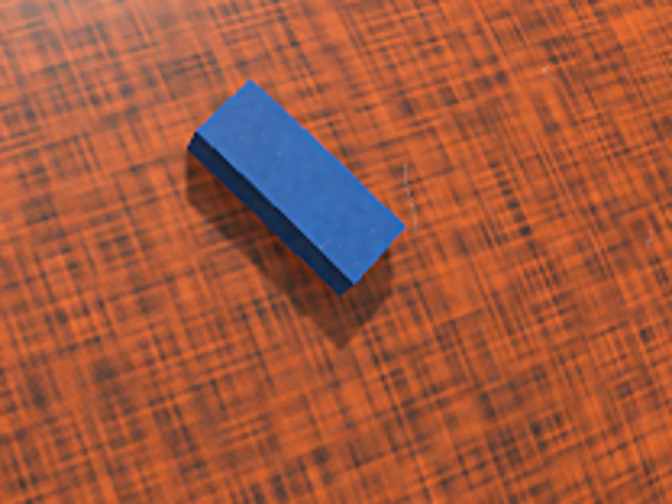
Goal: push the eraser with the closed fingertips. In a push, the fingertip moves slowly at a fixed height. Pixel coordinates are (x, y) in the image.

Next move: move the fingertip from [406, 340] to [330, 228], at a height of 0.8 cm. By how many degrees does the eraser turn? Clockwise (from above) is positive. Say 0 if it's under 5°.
0
